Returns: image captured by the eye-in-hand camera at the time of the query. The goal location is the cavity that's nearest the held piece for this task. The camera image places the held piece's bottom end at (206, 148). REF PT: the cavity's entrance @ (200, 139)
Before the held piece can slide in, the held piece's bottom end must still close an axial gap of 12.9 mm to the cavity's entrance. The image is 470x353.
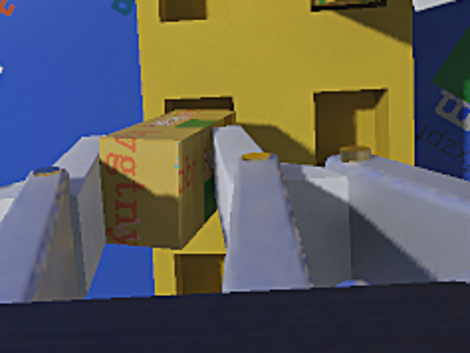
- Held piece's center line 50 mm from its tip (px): (152, 185)
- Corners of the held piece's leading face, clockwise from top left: (178, 111), (234, 112), (235, 186), (179, 182)
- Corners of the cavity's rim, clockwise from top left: (164, 99), (233, 96), (237, 179), (169, 181)
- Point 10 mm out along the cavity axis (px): (198, 145)
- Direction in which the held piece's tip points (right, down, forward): [0.34, -0.10, 0.94]
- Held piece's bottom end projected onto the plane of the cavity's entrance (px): (208, 140)
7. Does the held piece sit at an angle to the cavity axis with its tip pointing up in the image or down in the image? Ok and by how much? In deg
Down, 1°
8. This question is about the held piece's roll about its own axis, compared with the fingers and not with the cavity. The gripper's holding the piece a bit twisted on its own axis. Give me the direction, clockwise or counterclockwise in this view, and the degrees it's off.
Clockwise, 4°
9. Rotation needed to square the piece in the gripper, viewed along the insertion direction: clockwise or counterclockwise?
Counterclockwise
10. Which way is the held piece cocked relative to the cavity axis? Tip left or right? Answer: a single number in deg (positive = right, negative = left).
+10
